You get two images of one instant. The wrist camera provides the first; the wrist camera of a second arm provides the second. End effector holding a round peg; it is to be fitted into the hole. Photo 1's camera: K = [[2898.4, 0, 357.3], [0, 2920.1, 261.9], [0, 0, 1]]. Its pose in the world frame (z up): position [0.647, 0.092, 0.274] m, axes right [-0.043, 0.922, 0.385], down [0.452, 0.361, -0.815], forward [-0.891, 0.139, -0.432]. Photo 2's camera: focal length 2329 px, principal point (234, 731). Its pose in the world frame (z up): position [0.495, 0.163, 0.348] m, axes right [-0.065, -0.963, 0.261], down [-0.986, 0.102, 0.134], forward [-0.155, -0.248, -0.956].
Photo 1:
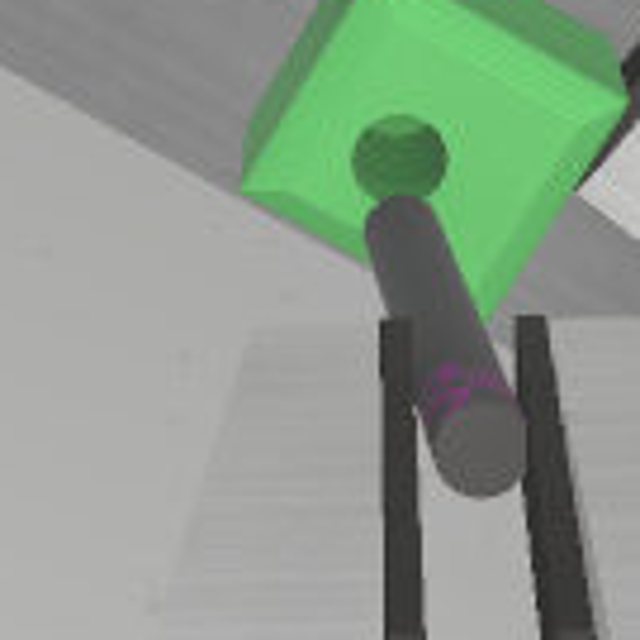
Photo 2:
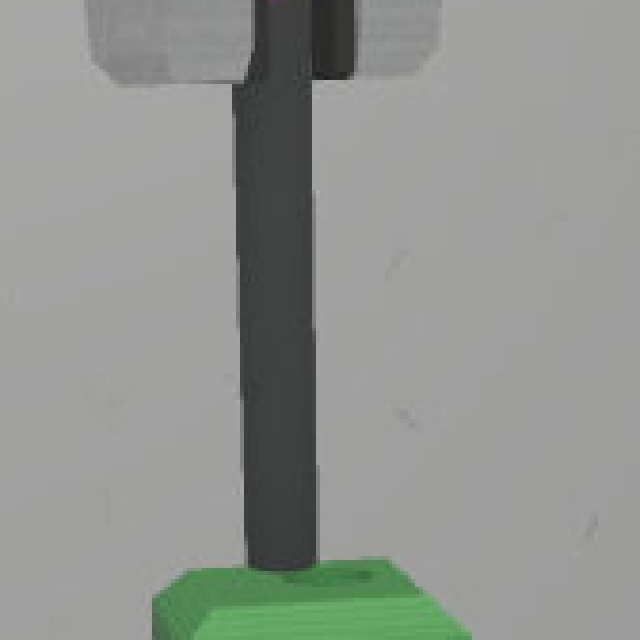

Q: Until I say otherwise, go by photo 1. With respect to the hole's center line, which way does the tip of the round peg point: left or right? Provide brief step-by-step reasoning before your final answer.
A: Tip at (401, 231)
30 mm back along its center line: (452, 369)
If it were straight, that would be at (409, 427)
The difference has a component of 45.4 px right
At about 18.6 px/mm, that's 45.4 / 18.6 = 2.4 mm
Its rear end leans asin(2.4 / 30) = 5° that way, so its tip points left
=> left

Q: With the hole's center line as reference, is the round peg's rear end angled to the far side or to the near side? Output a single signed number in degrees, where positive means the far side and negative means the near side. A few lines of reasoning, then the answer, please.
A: Tip at (401, 231)
30 mm back along its center line: (452, 369)
If it were straight, that would be at (409, 427)
The difference has a component of 55.0 px to the near side
At about 17.16 px/mm, that's 55.0 / 17.16 = 3.2 mm
Its rear end leans asin(3.2 / 30) = 6° that way, so its tip points to the far side
=> -6

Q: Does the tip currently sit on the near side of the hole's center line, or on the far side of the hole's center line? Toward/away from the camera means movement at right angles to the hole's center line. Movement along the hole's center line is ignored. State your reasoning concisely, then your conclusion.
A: Photo 1: tip at (401, 231), hole at (399, 160)
Photo 2: tip at (281, 560), hole at (327, 576)
Let g be the gap along the axis, d the offset away from photo 1's camera, and s the offset to the right in photo 1
s ≈ -0.1 mm
In photo 1 it looks 4.5 mm out along the axis: 0.33 g + 0.94 d = 4.5
In photo 2 it looks 1.1 mm out along the axis: 0.98 g + 0.14 d - 0.13 s = 1.1
Solving: g = 0.4 mm, d = 4.6 mm
=> far side

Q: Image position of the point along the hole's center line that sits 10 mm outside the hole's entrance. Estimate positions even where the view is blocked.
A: (401, 215)

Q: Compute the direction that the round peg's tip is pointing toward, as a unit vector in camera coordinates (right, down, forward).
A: [-0.08, -0.25, 0.96]

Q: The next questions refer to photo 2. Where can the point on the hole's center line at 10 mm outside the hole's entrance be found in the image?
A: (323, 425)

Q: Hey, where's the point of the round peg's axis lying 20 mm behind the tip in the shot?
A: (275, 265)

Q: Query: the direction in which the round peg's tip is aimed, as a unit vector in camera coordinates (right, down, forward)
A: [0.03, 0.92, 0.39]

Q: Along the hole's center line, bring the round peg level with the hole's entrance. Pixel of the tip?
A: (282, 567)

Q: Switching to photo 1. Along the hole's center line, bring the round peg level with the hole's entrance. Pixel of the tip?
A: (401, 229)
